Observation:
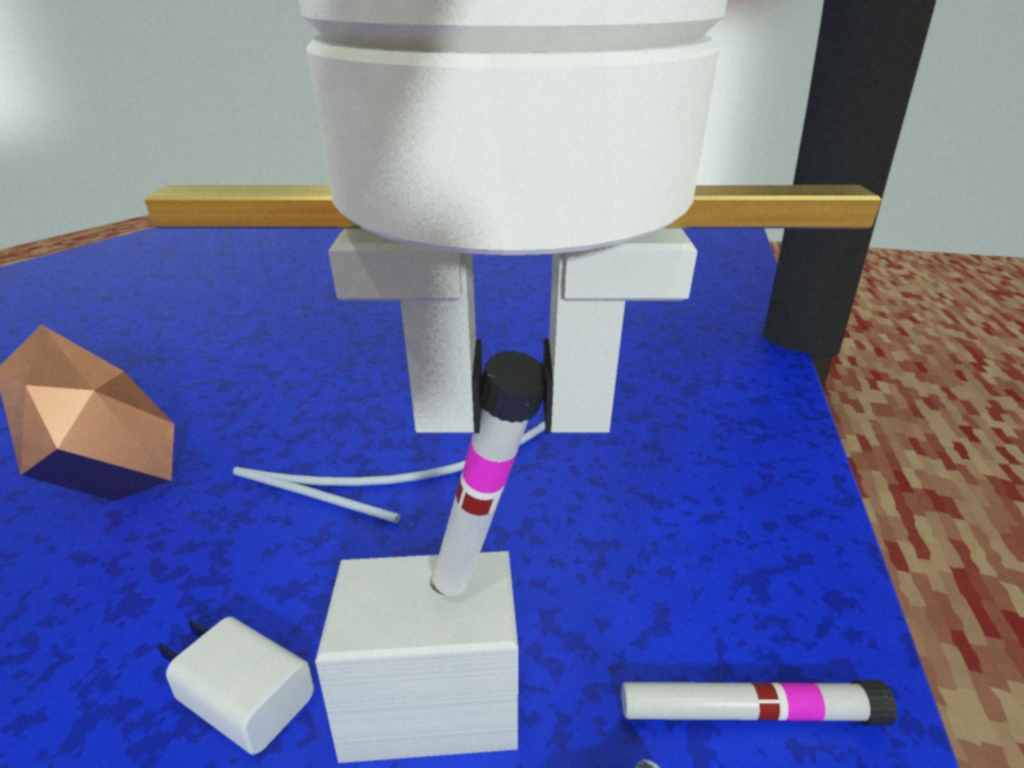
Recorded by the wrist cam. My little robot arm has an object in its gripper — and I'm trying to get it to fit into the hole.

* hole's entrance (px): (449, 579)
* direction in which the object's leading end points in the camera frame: [-0.23, 0.71, 0.66]
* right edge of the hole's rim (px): (469, 577)
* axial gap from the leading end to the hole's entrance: 8.4 mm
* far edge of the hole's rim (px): (448, 565)
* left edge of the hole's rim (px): (429, 581)
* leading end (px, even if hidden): (450, 580)

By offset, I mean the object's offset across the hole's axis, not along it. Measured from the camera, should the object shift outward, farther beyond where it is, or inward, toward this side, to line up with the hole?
Outward
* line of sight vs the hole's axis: 45°
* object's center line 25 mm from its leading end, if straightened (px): (446, 520)
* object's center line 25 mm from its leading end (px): (463, 539)
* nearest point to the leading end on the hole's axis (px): (448, 561)

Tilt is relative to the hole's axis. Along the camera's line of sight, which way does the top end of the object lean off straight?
Toward the camera
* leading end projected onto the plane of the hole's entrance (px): (451, 598)
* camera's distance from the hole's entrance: 21.5 cm

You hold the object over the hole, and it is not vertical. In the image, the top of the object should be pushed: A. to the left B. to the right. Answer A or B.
A
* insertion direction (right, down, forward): [0.00, 0.89, 0.46]
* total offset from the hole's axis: 8.7 mm
